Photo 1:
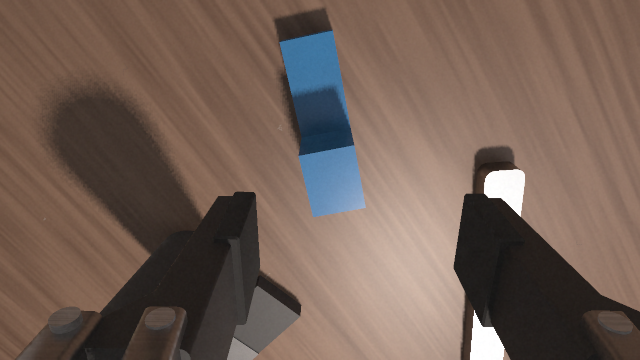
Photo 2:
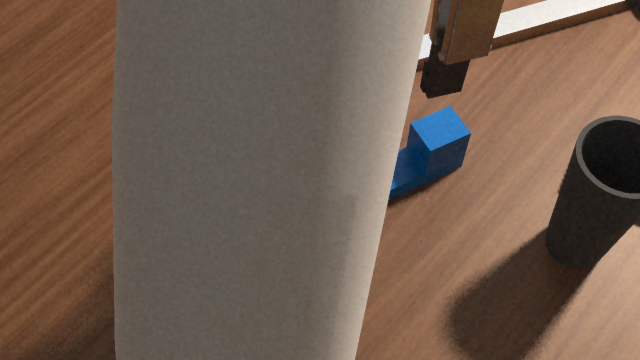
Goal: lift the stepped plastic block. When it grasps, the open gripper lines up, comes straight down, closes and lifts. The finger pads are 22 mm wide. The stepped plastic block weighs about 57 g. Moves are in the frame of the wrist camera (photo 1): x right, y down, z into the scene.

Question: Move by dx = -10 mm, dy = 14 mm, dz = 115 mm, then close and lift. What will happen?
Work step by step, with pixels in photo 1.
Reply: Open fingertips: (270, 230) and (371, 231)
Their height above the table: 32 mm
Way in: clear.
Between the pads: nothing. They close 4 mm to the side of it.
Answer: The fingers miss it, and close on air.

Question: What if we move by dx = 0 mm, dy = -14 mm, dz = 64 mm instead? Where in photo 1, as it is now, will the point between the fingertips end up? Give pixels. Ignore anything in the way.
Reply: (344, 181)

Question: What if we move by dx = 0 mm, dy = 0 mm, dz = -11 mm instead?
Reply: (362, 237)

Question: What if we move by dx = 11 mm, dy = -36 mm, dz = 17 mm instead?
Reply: (386, 114)

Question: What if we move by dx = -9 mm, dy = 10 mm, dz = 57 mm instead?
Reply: (323, 238)

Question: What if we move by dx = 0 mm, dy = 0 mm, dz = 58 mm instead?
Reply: (345, 214)

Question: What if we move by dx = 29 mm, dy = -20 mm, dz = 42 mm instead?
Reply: (422, 165)

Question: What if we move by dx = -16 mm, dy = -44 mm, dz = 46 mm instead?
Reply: (307, 105)
